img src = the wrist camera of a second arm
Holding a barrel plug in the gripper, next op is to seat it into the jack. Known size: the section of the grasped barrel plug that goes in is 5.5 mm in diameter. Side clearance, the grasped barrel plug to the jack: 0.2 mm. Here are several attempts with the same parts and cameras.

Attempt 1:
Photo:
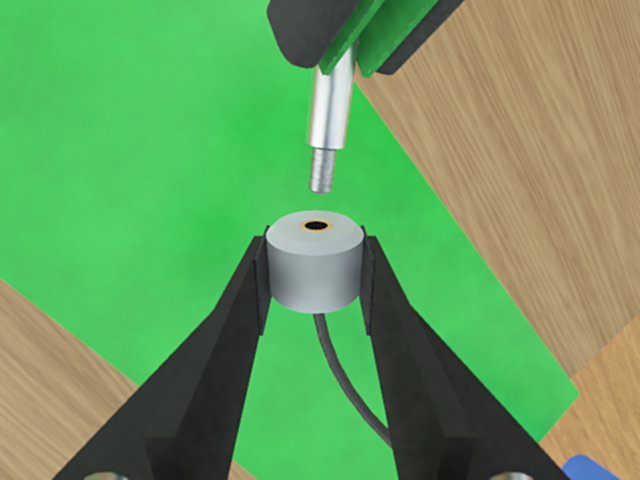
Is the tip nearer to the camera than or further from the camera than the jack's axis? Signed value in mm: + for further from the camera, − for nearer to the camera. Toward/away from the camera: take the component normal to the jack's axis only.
-1.1
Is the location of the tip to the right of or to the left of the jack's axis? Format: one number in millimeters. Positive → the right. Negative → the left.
0.8
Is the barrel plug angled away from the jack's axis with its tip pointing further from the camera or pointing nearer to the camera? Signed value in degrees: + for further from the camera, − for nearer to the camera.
-0.8
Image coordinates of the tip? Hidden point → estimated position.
(319, 191)
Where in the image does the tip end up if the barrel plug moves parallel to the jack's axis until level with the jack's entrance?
(319, 227)
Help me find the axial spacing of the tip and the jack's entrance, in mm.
9.1

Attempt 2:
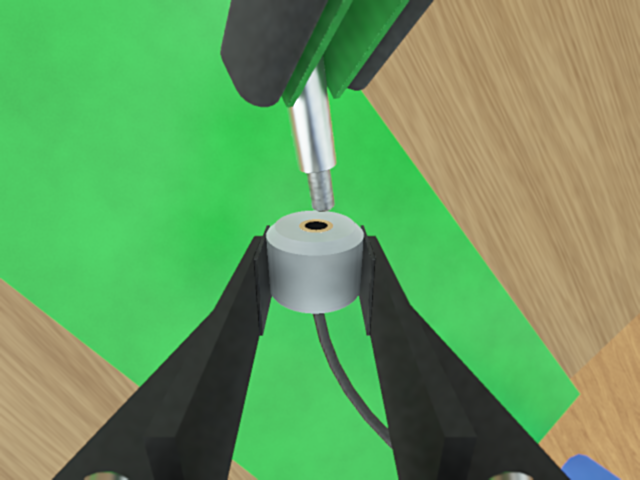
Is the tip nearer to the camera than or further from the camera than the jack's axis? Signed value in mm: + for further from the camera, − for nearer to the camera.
-1.2
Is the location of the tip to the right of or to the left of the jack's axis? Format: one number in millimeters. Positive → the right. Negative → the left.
1.9
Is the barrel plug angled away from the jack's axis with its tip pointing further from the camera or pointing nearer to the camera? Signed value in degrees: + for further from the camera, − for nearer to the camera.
6.7
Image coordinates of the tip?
(323, 208)
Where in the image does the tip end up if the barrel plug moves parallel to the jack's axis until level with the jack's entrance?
(323, 227)
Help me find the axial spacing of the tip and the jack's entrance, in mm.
5.0

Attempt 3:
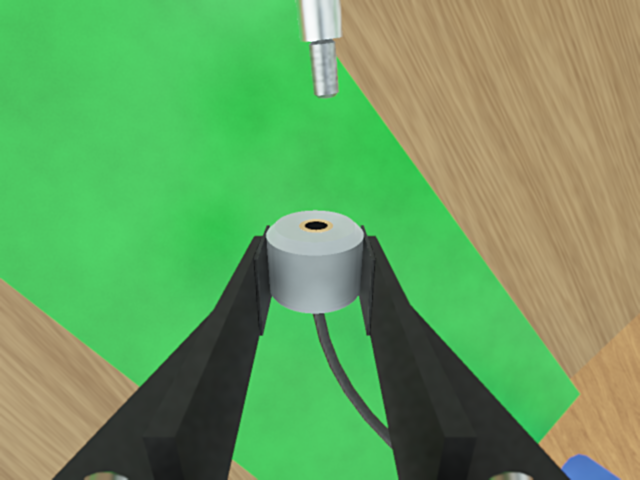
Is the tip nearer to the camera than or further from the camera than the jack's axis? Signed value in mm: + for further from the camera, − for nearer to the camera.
2.1
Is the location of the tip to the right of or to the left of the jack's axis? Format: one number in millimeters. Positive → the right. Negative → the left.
2.3
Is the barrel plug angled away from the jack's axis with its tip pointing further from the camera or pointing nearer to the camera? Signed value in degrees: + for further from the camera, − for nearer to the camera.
4.8
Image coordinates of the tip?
(326, 96)
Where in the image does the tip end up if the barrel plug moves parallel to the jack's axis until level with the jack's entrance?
(325, 222)
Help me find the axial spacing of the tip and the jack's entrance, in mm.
29.7
